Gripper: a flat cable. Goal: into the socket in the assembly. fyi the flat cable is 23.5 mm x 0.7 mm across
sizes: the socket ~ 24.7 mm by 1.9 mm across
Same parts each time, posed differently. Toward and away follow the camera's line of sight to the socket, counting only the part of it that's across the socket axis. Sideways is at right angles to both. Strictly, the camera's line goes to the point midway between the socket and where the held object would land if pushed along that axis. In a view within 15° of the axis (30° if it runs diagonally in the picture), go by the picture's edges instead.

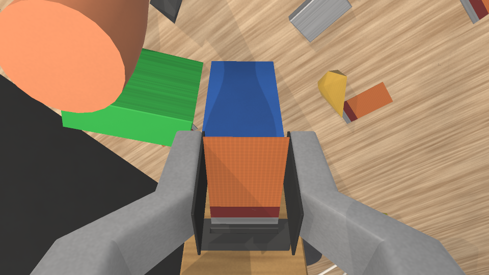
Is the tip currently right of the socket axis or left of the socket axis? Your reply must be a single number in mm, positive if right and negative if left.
0

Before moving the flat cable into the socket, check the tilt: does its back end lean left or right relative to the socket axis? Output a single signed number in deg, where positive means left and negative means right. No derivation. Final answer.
0

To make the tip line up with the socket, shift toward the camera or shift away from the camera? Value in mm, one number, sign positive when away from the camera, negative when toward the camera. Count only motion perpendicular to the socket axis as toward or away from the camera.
0

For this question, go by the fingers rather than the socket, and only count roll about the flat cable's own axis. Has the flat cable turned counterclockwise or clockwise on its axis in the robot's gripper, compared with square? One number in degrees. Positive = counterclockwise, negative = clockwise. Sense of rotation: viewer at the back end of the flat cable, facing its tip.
0

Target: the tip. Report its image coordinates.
(244, 223)

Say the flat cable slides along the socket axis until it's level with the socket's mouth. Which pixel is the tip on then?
(244, 230)

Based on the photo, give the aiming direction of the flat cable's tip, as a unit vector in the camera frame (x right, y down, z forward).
[0.00, 0.74, 0.67]

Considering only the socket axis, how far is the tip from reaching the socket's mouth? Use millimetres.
5 mm

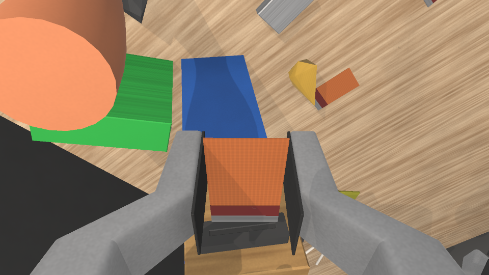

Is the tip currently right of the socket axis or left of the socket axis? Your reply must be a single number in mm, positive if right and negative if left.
0

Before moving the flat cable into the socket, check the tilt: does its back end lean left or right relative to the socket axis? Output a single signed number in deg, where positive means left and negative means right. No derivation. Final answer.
0

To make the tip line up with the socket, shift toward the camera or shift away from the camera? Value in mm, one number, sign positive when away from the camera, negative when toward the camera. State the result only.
0

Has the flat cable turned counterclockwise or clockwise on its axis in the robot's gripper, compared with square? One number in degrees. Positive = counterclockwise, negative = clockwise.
0

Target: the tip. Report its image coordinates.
(244, 221)

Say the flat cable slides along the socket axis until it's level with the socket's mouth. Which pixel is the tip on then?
(244, 229)

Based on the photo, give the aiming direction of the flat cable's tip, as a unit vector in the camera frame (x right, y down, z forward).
[0.00, 0.72, 0.69]

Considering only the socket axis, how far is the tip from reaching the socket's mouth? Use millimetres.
6 mm

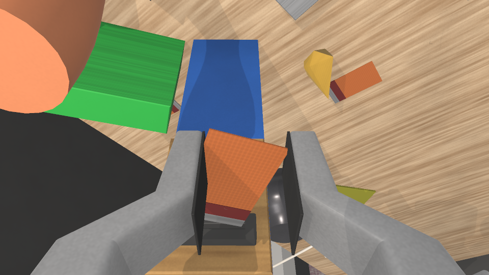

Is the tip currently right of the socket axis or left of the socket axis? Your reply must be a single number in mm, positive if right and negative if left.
0

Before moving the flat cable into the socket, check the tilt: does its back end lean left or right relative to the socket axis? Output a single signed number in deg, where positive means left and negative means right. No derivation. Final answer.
-20

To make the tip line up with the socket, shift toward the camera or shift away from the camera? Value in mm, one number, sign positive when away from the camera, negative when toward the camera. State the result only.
0

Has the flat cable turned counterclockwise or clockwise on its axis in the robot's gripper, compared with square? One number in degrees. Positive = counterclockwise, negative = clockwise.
+1

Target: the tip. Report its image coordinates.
(209, 220)

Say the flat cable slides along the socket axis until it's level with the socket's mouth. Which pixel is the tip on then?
(210, 226)

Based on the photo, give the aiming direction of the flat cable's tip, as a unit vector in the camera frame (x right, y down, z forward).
[-0.33, 0.70, 0.63]

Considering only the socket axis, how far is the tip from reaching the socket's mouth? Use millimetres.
5 mm

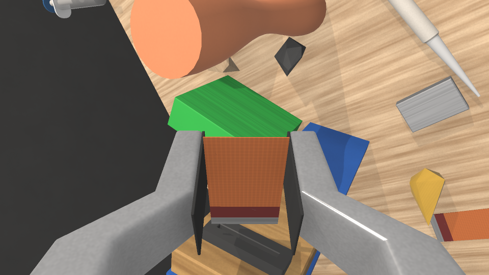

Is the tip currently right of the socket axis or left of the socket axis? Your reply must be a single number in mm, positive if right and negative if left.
-2

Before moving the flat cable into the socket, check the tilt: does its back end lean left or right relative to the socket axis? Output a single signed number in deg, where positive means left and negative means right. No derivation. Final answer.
+5

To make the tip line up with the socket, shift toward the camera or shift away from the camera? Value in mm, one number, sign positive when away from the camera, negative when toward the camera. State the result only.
0

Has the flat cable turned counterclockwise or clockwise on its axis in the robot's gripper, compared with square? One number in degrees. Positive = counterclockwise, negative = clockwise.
0

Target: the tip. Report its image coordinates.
(244, 223)

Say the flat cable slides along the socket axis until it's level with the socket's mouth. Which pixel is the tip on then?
(242, 237)

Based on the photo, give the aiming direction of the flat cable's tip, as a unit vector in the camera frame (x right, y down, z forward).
[0.00, 0.74, 0.67]

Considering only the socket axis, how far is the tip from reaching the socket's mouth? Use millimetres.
7 mm

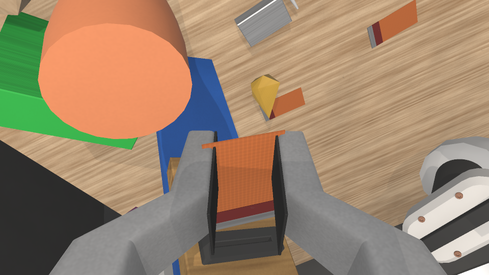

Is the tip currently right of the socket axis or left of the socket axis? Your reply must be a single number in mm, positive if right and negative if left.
-4

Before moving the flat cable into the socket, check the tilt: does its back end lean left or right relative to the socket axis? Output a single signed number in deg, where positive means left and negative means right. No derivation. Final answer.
+16

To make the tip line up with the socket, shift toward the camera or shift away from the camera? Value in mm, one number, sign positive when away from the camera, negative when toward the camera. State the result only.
+3

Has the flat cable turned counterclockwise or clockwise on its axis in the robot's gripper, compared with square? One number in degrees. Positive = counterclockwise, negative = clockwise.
+15

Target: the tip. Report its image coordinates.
(243, 223)

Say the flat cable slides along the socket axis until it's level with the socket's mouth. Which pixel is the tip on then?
(232, 242)

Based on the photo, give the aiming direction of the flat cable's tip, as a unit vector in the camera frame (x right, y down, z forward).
[0.00, 0.74, 0.67]

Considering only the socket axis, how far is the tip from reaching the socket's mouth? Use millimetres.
15 mm

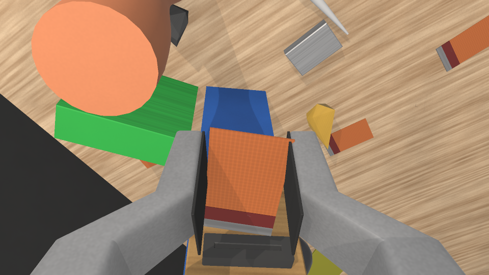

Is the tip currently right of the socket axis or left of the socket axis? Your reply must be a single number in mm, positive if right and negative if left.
-5

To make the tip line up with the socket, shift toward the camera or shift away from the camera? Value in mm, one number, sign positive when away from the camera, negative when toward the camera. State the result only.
+2

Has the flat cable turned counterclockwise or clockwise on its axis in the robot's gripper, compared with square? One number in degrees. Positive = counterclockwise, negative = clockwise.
-6

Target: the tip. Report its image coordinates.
(237, 230)

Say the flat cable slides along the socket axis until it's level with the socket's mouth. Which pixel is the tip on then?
(234, 248)

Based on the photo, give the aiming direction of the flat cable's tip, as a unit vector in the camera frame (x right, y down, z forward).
[-0.11, 0.81, 0.58]

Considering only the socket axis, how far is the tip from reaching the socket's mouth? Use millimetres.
10 mm

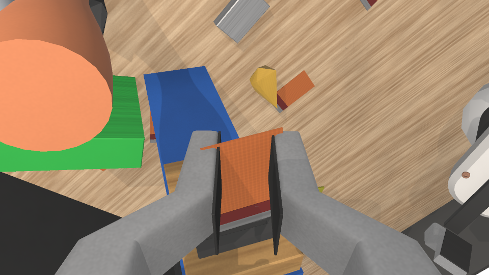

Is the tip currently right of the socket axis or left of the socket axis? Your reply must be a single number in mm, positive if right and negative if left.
+4

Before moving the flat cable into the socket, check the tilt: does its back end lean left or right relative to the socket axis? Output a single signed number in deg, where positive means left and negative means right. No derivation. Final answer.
+4

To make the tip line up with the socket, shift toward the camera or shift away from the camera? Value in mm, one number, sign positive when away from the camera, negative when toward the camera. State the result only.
+4

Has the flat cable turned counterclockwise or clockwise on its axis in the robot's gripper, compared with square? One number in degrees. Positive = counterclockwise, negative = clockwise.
+18

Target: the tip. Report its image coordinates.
(248, 222)

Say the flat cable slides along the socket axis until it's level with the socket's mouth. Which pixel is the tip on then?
(247, 238)

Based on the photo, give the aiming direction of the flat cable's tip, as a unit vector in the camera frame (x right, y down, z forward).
[0.06, 0.73, 0.68]

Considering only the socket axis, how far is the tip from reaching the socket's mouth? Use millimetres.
10 mm

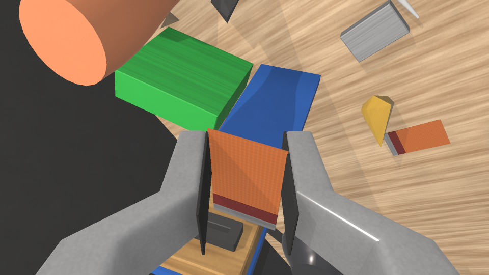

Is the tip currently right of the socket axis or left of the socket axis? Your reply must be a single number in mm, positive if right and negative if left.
+17

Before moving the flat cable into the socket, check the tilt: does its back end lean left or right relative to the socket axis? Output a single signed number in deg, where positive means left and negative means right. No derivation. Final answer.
0

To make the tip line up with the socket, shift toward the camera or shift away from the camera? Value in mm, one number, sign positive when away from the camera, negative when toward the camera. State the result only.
+8

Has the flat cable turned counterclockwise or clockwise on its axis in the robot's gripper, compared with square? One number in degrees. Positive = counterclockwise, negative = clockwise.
-22

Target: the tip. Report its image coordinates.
(244, 218)

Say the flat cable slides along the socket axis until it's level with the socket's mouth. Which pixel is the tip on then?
(243, 234)

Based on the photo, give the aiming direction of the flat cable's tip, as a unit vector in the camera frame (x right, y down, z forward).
[-0.01, 0.70, 0.72]

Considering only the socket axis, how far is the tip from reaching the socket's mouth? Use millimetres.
10 mm
